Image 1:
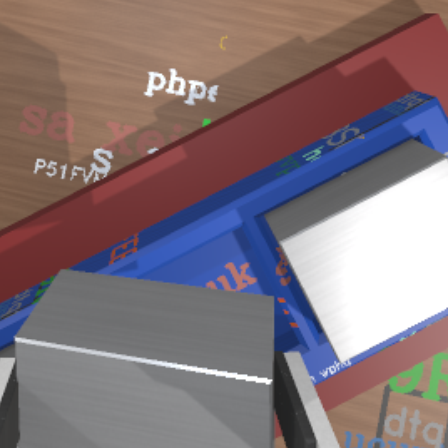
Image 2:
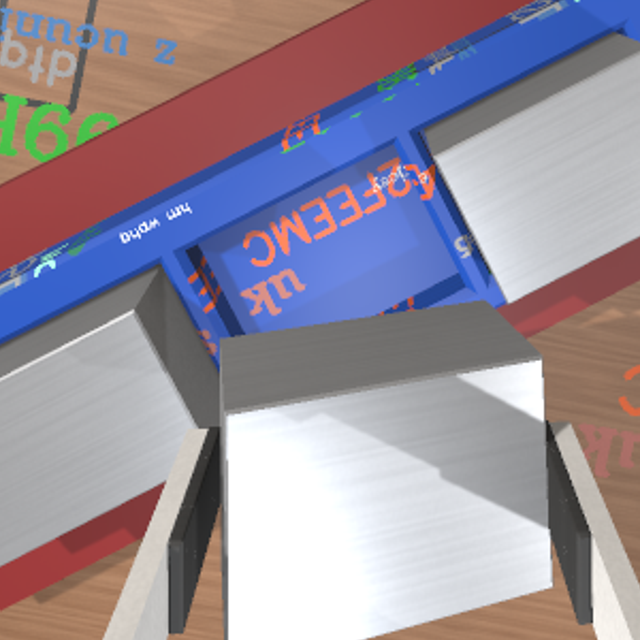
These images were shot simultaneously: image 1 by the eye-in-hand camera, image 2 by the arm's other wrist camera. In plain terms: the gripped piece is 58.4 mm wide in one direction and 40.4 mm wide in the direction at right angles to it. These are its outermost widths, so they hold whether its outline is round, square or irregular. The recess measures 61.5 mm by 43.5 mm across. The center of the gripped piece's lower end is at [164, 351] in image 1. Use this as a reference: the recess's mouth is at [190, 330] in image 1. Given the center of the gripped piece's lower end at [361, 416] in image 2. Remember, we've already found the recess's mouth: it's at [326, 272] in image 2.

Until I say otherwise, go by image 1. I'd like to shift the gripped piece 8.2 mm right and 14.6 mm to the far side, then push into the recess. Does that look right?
No. Swing the gripped piece's back end 14 degrees right and 6 degrees to the near side, pivoting on its leading end. Twist it 26 degrees counterclockwise, as seen from its back end. Then make that move, and slide it straight in.
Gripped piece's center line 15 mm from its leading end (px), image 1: [151, 397]
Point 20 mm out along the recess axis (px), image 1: [194, 370]
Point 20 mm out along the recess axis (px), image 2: [321, 315]
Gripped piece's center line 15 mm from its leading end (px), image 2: [379, 459]
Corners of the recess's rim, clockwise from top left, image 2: [182, 254], [393, 146], [467, 291], [259, 398]
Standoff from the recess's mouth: 33.8 mm
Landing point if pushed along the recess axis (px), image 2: [361, 324]
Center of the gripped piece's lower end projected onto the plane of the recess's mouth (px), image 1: [163, 287]
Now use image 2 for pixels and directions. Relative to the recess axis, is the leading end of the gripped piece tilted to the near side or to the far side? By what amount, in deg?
Far side, 8 degrees
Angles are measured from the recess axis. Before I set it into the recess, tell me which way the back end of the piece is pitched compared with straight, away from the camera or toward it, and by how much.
Toward the camera by 8°
